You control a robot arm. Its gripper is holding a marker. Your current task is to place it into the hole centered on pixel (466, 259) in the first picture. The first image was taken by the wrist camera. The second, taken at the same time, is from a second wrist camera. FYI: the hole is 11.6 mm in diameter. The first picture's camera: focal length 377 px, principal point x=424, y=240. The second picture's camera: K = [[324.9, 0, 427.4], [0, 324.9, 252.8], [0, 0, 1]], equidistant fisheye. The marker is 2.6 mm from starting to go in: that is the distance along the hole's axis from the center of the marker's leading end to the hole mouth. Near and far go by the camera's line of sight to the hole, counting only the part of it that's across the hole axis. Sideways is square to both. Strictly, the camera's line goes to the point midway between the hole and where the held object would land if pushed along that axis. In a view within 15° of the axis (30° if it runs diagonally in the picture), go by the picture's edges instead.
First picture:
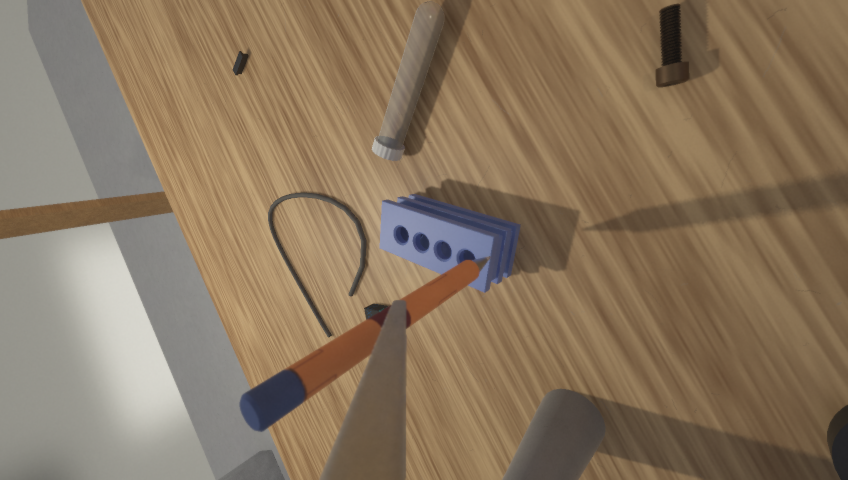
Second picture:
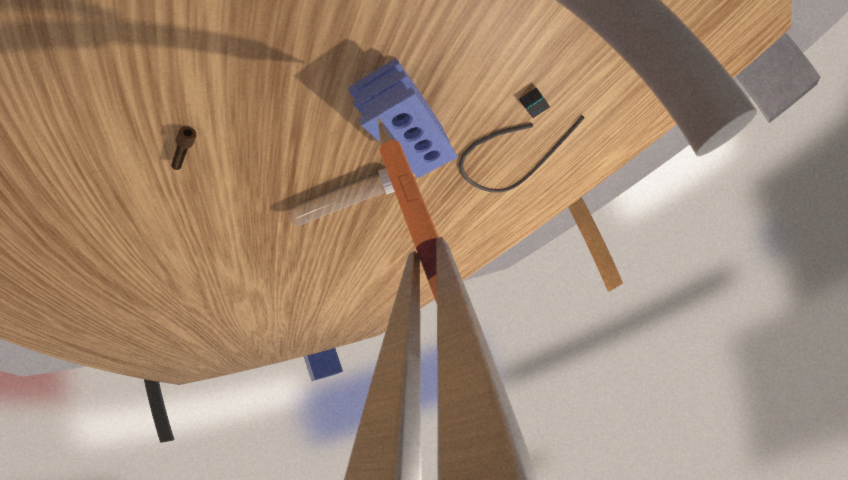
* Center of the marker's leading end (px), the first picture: x=489, y=257
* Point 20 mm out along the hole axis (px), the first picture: x=446, y=269
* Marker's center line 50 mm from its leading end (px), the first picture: x=440, y=289
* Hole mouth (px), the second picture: x=401, y=121
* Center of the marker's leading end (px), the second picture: x=378, y=118
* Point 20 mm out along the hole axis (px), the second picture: x=412, y=146
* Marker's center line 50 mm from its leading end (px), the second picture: x=406, y=189
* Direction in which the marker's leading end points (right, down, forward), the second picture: [-0.34, -0.88, 0.32]
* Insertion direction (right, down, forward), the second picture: [-0.35, -0.90, 0.27]
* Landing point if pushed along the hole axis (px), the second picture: x=377, y=114
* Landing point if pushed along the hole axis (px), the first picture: x=491, y=255
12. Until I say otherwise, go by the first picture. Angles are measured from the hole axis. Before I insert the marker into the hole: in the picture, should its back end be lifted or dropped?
Lifted
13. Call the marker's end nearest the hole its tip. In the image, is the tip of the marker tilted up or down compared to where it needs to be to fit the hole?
up
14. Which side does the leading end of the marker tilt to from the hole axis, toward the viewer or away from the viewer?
Away
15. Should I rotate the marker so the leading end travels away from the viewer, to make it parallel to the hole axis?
No
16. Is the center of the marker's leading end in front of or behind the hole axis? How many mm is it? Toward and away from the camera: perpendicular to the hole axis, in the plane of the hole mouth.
In front, 17.3 mm
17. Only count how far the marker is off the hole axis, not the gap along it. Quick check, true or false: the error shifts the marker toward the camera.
True
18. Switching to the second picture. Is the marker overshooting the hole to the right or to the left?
left
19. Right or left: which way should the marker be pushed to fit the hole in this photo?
It should be pushed to the right.
